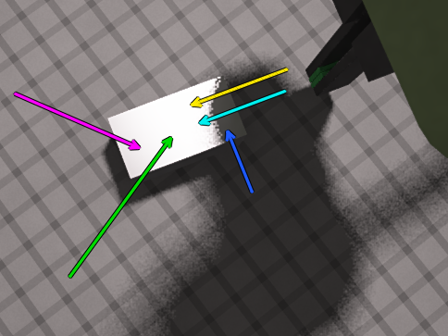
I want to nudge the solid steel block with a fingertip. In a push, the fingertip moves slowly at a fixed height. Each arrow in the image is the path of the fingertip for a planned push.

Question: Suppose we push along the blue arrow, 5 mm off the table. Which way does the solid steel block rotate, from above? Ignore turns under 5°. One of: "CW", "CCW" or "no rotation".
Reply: CCW
